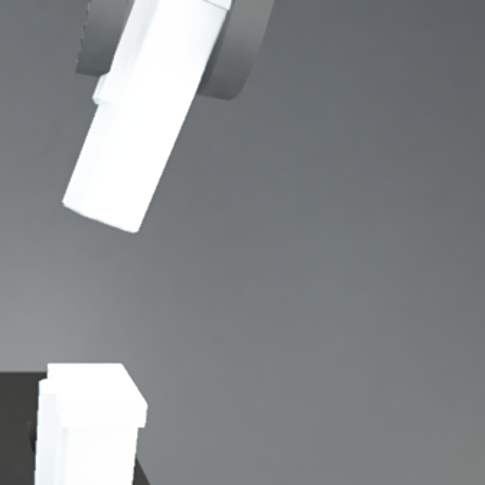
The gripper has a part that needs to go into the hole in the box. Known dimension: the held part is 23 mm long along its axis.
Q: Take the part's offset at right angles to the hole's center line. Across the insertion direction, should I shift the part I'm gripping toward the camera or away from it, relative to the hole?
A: I should shift it away from the camera.
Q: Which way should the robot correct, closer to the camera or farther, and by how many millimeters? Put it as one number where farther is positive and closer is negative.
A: +0.9 mm
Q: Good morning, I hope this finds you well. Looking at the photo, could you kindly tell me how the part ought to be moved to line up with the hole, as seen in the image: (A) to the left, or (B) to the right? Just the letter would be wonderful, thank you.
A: A
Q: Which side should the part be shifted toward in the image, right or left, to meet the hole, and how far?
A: Left, 2.7 mm
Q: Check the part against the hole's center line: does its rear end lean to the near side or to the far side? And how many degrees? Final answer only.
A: 5.4 degrees to the far side
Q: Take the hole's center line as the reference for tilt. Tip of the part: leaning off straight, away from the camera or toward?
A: Toward
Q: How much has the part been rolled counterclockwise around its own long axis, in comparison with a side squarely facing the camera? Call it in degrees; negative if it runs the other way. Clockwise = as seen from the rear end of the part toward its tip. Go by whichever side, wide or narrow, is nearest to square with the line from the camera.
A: 15.2
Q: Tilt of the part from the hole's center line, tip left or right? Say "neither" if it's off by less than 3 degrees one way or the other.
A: Left
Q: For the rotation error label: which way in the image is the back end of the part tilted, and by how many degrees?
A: Right, 18.1°
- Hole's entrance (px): (58, 436)
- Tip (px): (97, 218)
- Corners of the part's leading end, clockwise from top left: (60, 203), (114, 222), (137, 234), (78, 213)
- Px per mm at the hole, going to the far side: 3.3
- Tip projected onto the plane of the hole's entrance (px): (81, 441)
